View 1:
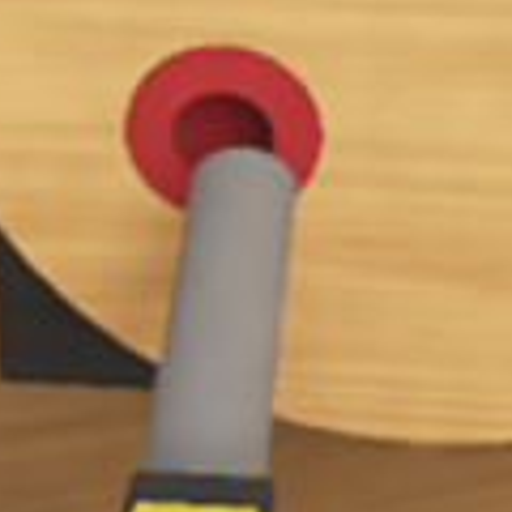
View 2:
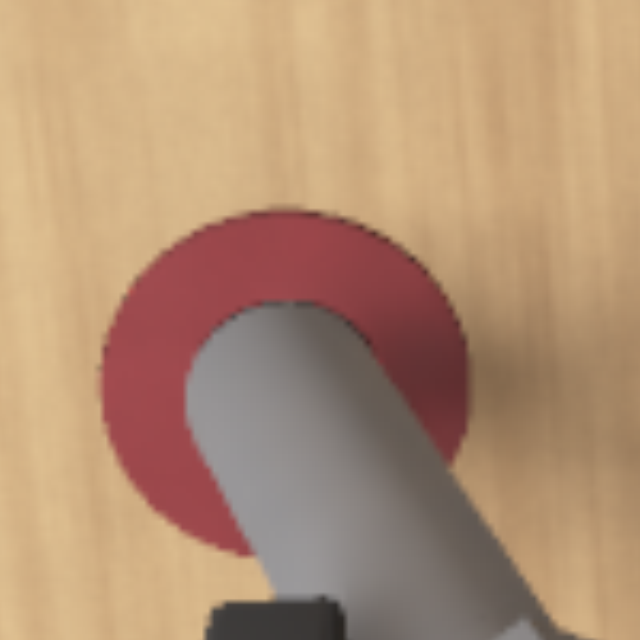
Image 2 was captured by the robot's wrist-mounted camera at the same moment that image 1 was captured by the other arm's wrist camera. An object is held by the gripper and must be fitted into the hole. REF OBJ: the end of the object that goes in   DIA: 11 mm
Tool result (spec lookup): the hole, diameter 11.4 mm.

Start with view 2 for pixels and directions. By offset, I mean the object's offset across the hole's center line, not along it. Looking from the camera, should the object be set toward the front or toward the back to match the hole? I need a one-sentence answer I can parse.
It should be set toward the back.
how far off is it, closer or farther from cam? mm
closer, 3.3 mm
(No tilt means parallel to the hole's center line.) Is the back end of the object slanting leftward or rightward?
It slants rightward.
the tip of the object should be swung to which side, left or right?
right
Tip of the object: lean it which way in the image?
Right
